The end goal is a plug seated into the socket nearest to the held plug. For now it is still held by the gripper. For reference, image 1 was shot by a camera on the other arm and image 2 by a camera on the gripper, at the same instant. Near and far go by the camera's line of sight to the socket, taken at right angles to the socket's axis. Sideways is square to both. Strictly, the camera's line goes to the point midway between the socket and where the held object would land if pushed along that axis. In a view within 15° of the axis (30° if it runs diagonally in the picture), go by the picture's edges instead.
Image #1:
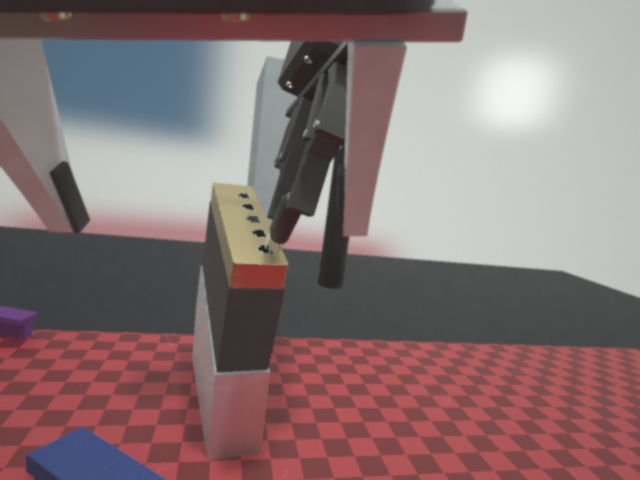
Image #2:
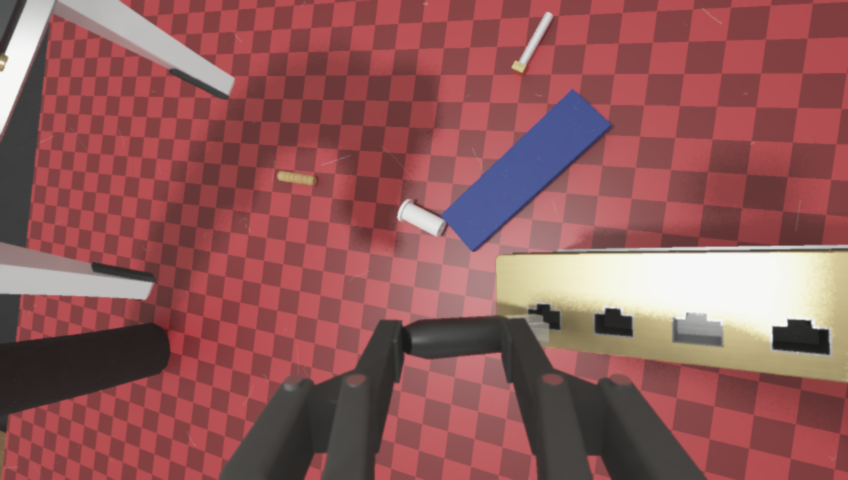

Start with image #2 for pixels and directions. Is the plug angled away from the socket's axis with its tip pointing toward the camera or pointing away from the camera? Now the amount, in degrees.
Toward, 29 deg
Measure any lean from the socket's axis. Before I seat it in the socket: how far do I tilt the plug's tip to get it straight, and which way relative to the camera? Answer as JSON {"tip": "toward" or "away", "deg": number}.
{"tip": "away", "deg": 29}
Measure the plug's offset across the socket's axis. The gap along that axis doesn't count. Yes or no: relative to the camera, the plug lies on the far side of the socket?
Yes
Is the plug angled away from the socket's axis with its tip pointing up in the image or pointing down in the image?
Down
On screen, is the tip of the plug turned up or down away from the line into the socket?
down
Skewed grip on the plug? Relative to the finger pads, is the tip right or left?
Right
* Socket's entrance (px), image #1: (266, 249)
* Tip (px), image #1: (273, 245)
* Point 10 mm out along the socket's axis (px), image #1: (269, 235)
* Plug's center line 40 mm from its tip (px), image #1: (289, 210)
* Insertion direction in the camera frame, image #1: [-0.21, 0.89, 0.40]
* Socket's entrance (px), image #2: (543, 319)
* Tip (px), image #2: (539, 330)
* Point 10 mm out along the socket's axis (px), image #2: (534, 323)
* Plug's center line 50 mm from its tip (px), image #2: (408, 340)
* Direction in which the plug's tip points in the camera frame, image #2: [0.92, 0.02, 0.38]
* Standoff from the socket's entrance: 3 mm
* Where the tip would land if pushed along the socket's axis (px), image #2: (542, 328)
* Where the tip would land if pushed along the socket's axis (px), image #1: (272, 250)
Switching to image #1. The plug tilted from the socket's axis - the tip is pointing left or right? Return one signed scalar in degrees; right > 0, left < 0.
-8
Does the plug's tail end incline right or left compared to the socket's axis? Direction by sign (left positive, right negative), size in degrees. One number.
-8
